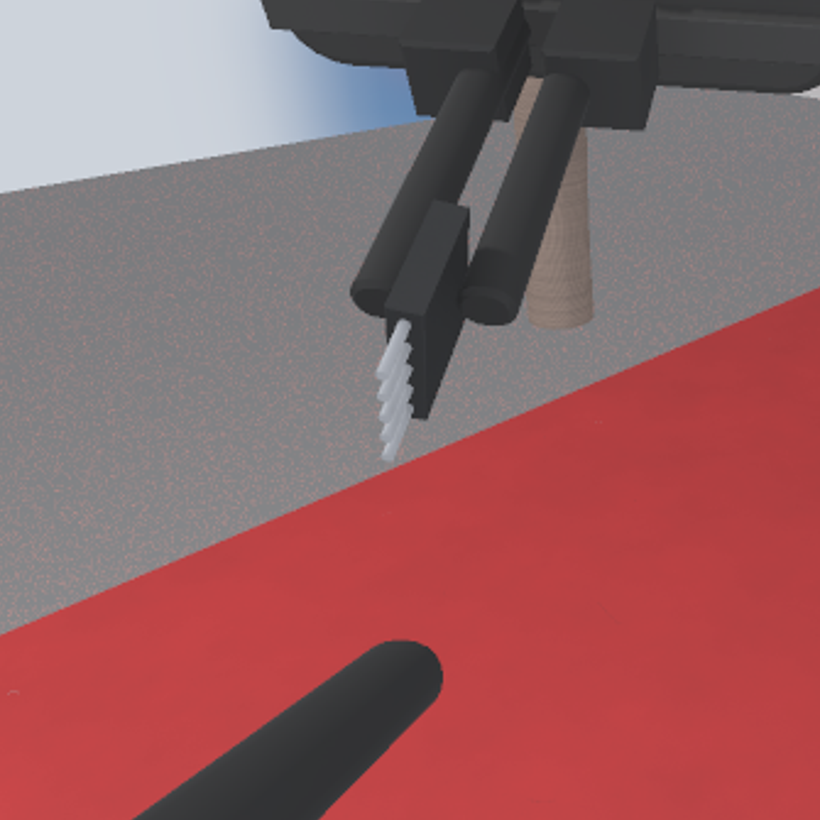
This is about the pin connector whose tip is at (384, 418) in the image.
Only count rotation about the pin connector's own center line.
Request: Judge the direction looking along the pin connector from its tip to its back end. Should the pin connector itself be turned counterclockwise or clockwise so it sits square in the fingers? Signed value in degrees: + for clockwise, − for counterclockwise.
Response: -11
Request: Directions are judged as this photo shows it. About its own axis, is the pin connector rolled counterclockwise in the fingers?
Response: No
